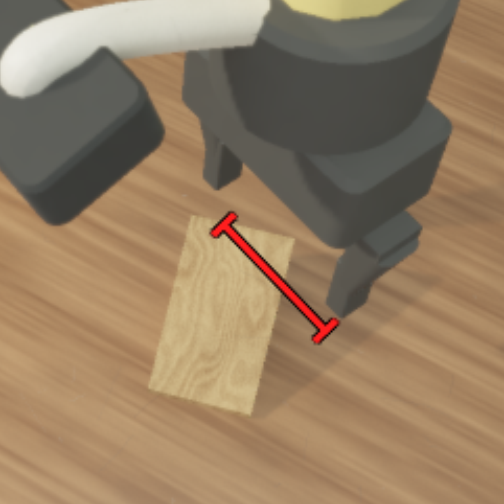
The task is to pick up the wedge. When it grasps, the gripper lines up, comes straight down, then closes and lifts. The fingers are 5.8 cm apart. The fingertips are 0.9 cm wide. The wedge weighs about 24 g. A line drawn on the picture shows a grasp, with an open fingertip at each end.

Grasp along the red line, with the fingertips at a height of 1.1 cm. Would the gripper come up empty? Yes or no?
Yes
